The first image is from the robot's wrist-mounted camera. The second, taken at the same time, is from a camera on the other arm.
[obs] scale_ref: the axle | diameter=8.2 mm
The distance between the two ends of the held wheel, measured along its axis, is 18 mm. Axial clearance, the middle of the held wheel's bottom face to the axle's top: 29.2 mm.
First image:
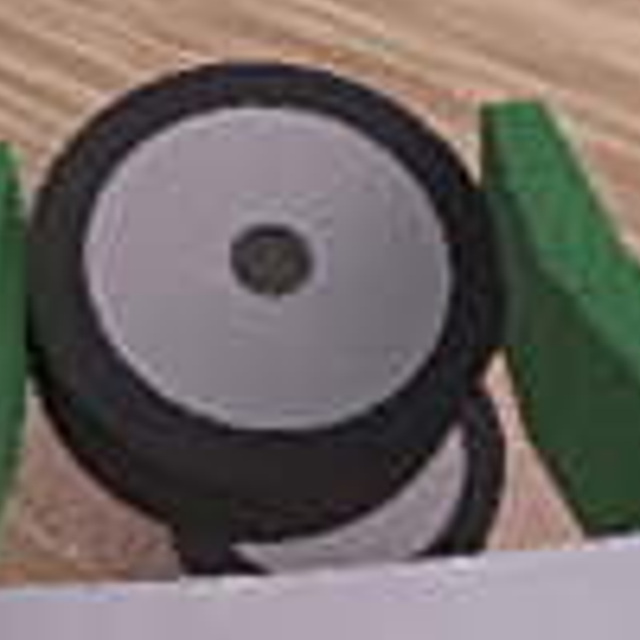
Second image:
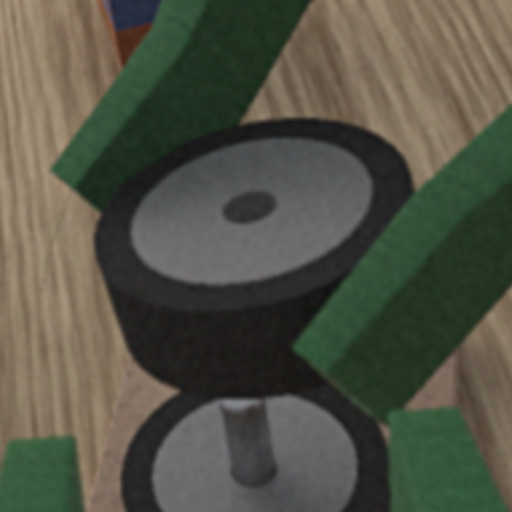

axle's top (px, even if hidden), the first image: [333, 404]
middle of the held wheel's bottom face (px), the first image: [248, 334]
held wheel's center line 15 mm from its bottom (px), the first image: [266, 274]
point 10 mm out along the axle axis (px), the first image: [334, 374]
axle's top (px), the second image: [241, 392]
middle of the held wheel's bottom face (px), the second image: [273, 297]
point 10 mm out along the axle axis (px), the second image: [234, 354]
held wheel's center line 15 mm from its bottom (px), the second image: [254, 223]
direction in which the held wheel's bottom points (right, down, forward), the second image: [0.26, 0.80, 0.54]
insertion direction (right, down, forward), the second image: [0.17, 0.74, 0.66]
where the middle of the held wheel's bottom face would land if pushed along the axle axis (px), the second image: [290, 415]
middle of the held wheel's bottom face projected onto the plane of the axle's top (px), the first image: [257, 427]

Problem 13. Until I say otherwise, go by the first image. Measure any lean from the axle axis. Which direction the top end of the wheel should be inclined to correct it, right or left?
It should be inclined to the left.

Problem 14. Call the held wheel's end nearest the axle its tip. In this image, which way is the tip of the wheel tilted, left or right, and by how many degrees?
Left, 9 degrees

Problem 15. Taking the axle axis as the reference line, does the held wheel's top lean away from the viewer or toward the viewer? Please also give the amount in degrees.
away, 1°

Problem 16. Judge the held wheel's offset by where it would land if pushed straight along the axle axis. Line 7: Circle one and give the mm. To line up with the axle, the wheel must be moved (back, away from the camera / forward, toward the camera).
Back, away from the camera, 2.8 mm

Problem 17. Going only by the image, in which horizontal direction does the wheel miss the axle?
Leftward

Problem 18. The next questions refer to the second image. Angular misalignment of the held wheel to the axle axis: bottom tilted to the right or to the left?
right

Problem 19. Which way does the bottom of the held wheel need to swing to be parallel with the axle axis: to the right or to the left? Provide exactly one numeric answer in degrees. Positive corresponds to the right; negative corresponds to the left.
-6
